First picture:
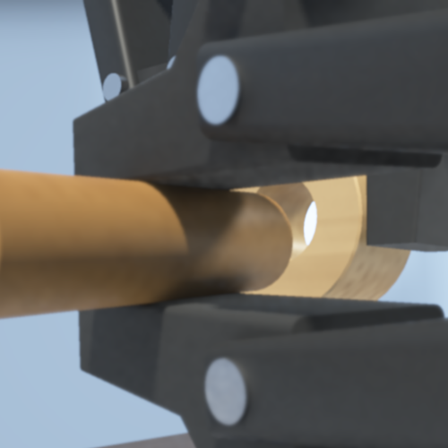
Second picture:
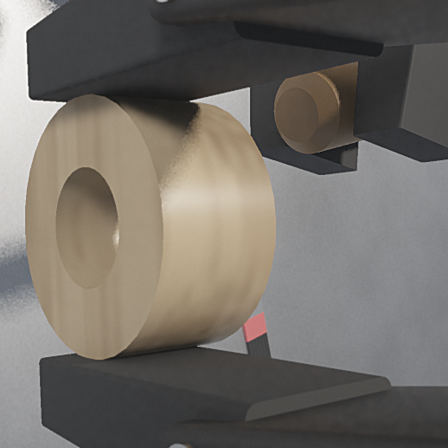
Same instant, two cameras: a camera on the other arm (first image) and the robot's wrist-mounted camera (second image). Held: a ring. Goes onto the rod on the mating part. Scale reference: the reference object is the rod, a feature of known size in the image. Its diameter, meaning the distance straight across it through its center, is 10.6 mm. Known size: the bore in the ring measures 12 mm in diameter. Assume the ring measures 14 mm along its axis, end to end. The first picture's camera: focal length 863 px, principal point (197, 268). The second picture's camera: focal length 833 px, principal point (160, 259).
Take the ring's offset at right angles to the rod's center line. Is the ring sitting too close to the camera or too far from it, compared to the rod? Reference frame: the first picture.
Too far

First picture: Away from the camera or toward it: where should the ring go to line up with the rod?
Toward it

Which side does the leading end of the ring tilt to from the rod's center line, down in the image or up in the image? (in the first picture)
Up

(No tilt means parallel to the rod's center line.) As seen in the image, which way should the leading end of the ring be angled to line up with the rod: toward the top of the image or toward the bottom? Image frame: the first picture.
bottom

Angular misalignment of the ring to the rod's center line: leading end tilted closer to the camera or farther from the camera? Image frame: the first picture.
Farther

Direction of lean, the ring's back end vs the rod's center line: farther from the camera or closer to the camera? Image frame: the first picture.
Closer
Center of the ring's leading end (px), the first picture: (280, 219)
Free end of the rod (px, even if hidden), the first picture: (256, 241)
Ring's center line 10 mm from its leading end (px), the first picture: (322, 224)
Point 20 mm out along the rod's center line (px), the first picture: (330, 241)
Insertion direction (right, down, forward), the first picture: [-0.53, 0.03, -0.85]
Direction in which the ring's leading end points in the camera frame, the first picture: [-0.69, -0.04, -0.72]
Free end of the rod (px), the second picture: (296, 115)
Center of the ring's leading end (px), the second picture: (193, 224)
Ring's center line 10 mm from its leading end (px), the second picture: (116, 227)
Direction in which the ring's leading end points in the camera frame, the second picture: [0.81, -0.05, 0.59]
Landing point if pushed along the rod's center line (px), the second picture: (328, 182)
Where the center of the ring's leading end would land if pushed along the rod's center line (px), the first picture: (185, 215)

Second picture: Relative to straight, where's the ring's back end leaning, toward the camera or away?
It's leaning away from the camera.

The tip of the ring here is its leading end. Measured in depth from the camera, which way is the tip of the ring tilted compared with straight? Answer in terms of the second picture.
Toward the camera

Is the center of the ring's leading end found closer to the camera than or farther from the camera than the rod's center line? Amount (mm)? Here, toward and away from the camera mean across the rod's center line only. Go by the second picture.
Closer, 2.5 mm

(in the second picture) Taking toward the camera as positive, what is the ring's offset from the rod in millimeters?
2.5 mm
